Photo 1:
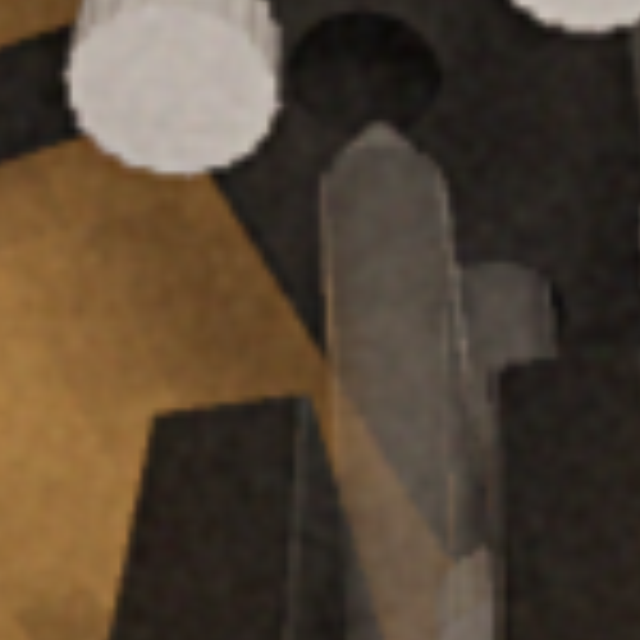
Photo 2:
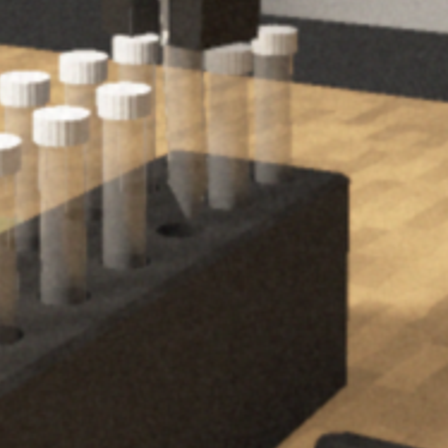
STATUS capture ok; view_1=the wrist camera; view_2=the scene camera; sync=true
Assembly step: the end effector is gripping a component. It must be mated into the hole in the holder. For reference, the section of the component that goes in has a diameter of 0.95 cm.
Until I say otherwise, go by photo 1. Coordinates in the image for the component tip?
(377, 135)
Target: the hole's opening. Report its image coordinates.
(364, 75)
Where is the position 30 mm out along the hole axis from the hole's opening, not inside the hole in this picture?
(365, 308)
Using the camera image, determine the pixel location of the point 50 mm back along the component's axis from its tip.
(417, 557)
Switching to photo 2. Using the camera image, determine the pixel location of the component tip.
(190, 217)
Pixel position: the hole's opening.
(179, 230)
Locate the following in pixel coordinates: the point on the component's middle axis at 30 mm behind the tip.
(184, 95)
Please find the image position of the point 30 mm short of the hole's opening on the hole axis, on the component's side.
(179, 108)
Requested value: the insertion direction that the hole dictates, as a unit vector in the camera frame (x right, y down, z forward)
[0.02, 0.98, 0.18]
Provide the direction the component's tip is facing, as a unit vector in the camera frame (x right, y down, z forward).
[0.06, 0.99, 0.16]
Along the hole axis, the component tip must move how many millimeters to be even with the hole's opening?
2 mm
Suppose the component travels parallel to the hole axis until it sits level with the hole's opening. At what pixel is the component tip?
(190, 226)
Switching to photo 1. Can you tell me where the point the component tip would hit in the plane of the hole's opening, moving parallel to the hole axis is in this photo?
(377, 119)
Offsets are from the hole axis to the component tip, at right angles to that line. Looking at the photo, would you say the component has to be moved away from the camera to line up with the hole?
No
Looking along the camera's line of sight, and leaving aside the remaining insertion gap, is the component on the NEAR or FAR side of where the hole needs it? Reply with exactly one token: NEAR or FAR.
FAR
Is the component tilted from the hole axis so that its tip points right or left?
left
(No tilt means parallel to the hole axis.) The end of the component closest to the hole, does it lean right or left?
It leans left.
